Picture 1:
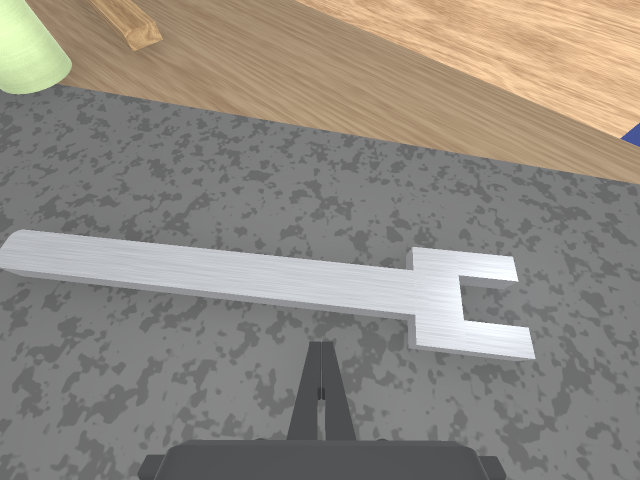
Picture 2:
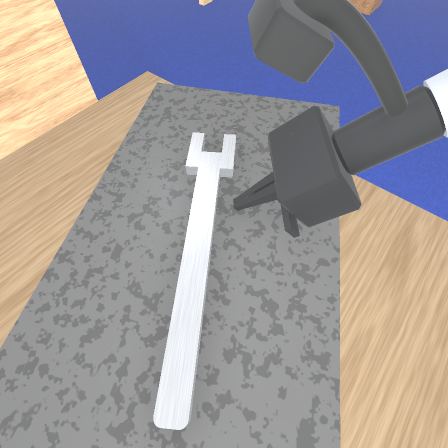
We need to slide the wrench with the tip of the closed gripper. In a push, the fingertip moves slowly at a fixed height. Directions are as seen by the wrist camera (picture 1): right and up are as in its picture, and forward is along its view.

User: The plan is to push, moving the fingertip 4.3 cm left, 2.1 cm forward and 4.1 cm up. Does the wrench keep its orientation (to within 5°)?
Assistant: Yes

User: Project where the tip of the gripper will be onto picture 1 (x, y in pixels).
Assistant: [246, 262]

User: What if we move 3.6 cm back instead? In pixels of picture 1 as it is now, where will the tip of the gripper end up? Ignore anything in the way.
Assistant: [321, 383]

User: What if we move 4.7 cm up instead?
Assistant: [320, 252]

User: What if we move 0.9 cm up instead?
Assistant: [321, 329]
